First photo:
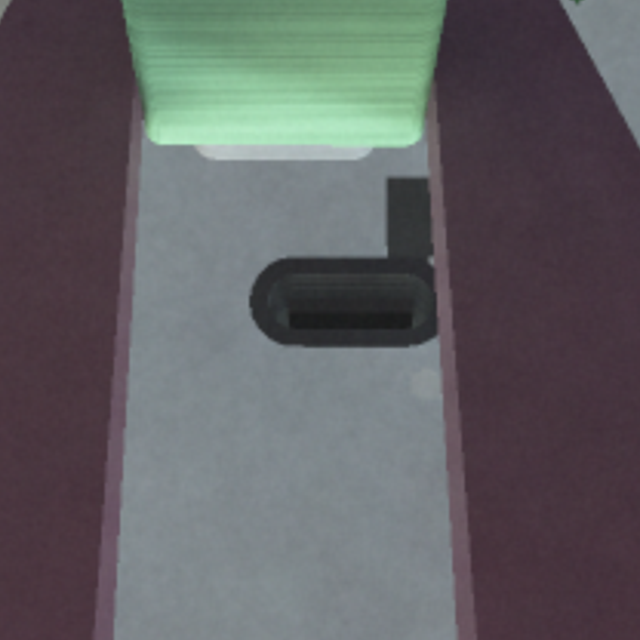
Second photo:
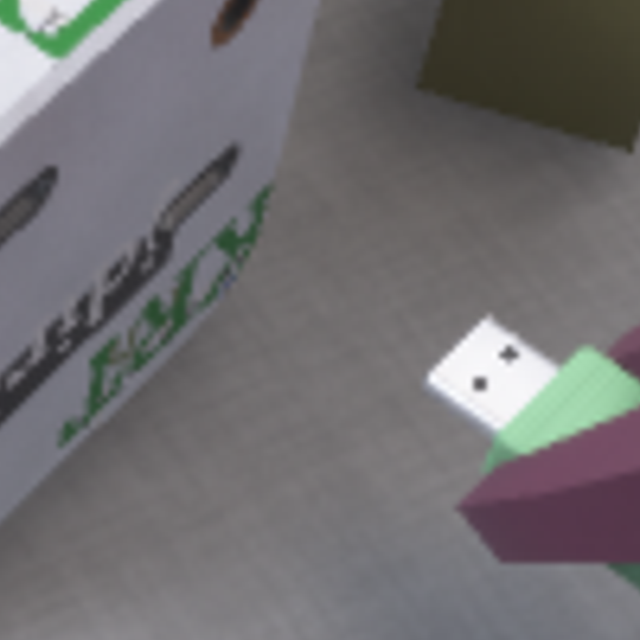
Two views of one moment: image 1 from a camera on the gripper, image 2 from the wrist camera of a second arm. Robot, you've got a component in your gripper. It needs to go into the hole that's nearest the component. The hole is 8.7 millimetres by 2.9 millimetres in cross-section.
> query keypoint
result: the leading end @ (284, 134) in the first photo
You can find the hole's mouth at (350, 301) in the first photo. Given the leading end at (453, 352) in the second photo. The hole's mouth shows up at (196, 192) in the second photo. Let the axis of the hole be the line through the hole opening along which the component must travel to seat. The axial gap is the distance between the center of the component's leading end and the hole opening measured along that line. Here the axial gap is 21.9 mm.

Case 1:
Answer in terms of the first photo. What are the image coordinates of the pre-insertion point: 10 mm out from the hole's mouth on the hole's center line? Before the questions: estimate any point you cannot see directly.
(348, 255)
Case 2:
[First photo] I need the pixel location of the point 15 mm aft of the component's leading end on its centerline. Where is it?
(283, 21)
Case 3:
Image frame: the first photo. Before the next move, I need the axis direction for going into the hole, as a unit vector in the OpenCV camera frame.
[0.08, 0.38, 0.92]
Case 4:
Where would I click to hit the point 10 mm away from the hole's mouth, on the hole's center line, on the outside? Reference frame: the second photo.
(305, 265)
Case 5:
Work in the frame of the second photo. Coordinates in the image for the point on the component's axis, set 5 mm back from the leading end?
(509, 392)
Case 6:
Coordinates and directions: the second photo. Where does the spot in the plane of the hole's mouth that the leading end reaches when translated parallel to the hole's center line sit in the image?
(213, 192)
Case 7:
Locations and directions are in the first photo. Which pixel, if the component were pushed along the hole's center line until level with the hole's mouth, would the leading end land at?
(298, 254)
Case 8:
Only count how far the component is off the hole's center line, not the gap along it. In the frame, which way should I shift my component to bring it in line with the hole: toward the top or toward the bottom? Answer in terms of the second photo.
bottom
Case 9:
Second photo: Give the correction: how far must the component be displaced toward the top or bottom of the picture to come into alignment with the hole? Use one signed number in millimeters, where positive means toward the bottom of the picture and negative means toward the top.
+0.7 mm
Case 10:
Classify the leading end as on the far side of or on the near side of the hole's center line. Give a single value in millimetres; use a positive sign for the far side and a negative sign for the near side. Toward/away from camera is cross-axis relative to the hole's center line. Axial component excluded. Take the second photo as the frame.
3.6
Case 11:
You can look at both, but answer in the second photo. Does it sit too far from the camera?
Yes.
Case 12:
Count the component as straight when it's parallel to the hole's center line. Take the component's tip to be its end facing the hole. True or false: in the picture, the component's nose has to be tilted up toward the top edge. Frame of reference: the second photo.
False
